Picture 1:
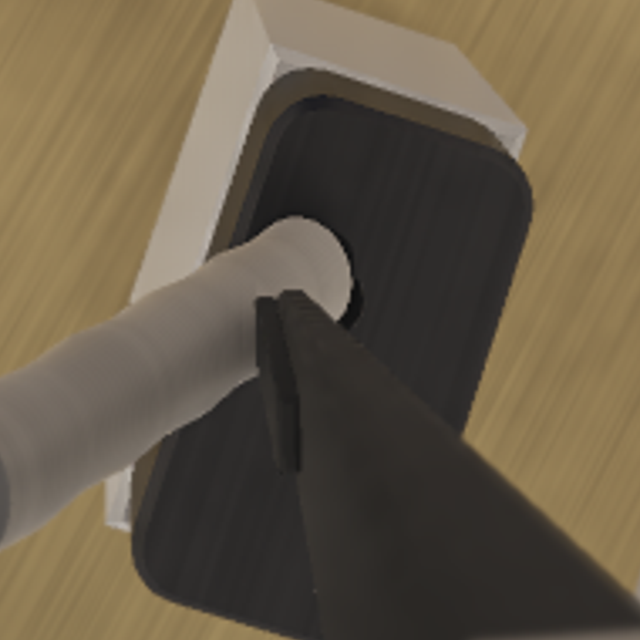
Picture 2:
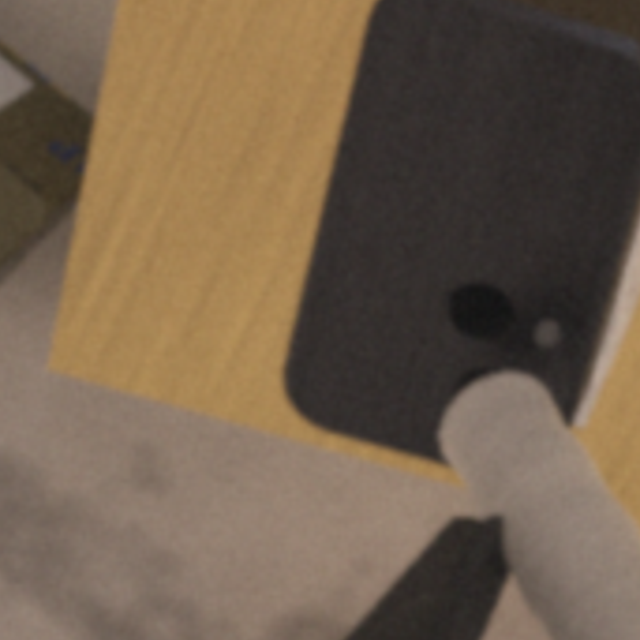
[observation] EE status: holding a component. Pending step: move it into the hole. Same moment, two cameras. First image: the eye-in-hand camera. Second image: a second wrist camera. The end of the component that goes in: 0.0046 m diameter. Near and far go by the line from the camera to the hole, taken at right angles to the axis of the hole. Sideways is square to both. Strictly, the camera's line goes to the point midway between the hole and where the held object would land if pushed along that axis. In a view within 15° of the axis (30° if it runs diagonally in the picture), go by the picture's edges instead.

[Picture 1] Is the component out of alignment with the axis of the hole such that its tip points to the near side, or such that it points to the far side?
Far side
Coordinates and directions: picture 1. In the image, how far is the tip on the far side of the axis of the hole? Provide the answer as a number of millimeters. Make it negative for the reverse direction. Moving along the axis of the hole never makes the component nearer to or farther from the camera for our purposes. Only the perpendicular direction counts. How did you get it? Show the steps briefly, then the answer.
Picture 1: tip at (334,254), hole at (331,302)
Picture 2: tip at (475,387), hole at (479,312)
Let g be the gap along the axis, d the offset away from picture 1's camera, and s the offset to the right in picture 1
s ≈ 1.5 mm
In picture 1 it looks -3.2 mm out along the axis: 0.34 g + 0.94 d - 0.01 s = -3.2
In picture 2 it looks 5.1 mm out along the axis: 0.54 g - 0.51 d + 0.67 s = 5.1
Solving: g = 3.3 mm, d = -4.6 mm
=> -4.6
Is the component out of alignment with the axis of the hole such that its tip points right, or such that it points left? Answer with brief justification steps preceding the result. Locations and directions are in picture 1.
Tip at (334,254)
30 mm back along its center line: (135,377)
If it were straight, that would be at (390,406)
The difference has a component of 235.9 px left
At about 15.91 px/mm, that's 235.9 / 15.91 = 14.8 mm
Its back end leans asin(14.8 / 30) = 30° that way, so its tip points right
=> Right
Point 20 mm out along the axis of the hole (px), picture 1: (364,400)
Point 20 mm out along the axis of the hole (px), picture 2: (392,457)
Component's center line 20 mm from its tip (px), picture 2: (558,524)
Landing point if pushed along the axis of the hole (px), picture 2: (487,366)
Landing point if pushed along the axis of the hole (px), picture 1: (329,241)
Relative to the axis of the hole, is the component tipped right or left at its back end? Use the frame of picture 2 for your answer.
Right
